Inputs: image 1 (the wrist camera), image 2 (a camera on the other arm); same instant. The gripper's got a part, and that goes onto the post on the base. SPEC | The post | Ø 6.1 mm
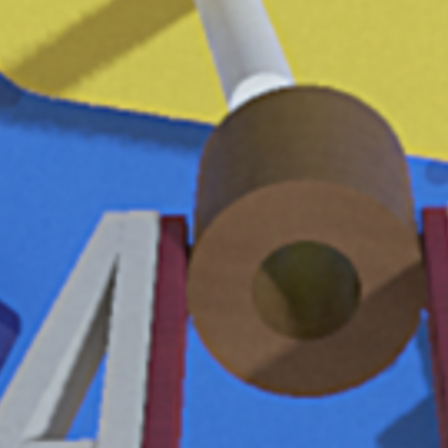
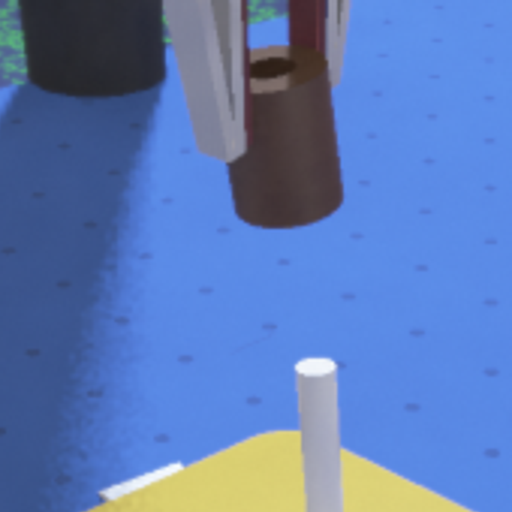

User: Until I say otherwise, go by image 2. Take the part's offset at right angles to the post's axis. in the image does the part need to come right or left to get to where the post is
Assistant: right

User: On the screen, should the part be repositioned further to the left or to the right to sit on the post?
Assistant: It should be repositioned further to the right.

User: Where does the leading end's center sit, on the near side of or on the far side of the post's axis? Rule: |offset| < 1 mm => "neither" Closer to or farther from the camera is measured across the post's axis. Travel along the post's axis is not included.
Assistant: Far side

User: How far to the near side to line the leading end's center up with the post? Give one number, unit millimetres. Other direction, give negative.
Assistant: 1.6

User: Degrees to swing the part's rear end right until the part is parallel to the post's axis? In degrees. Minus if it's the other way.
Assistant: 4

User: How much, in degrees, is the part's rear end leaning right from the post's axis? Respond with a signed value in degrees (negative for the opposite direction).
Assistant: -4

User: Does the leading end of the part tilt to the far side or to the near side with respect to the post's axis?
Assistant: Far side

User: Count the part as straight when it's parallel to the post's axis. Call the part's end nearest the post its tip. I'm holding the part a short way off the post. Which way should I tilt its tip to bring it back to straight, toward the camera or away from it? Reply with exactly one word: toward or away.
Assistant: toward
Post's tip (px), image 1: (265, 107)
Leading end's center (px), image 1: (303, 182)
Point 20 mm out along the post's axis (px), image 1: (296, 193)
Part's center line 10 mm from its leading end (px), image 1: (304, 235)
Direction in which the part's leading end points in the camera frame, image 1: [-0.03, -0.29, 0.96]
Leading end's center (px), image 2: (289, 203)
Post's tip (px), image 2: (315, 366)
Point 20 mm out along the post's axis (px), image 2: (307, 238)
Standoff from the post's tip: 24.6 mm
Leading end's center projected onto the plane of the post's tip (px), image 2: (300, 362)
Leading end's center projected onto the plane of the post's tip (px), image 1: (264, 77)
